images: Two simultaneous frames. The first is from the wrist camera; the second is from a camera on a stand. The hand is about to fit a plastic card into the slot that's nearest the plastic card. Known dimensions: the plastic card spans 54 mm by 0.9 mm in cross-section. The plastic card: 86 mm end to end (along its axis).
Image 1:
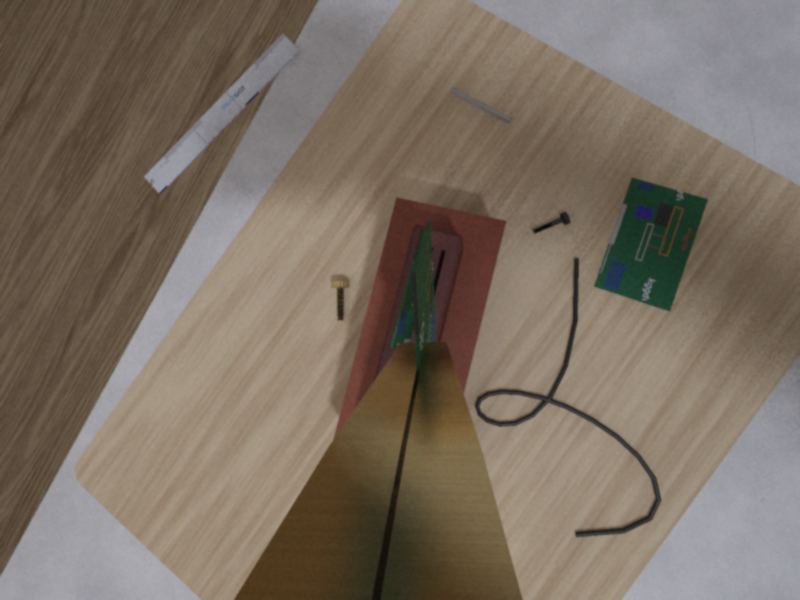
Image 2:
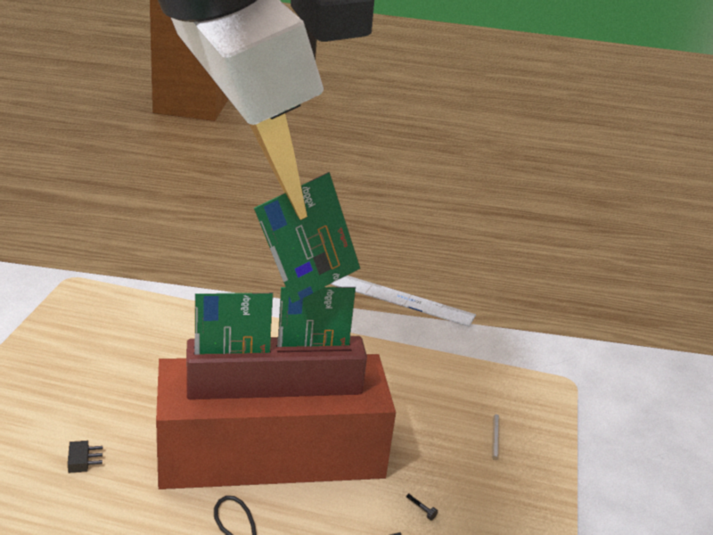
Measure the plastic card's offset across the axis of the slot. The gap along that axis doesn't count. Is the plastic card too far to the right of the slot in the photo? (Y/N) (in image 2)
Y

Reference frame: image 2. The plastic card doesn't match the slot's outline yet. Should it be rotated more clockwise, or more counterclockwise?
It should be rotated more clockwise.

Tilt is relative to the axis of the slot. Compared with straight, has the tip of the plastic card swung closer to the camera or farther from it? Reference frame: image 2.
farther

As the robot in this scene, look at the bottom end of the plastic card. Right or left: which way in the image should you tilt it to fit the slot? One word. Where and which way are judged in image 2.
left

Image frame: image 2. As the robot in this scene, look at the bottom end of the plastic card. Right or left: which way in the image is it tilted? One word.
right

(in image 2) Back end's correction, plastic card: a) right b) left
a

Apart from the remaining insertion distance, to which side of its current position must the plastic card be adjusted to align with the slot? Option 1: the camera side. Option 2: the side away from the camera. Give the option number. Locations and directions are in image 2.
2
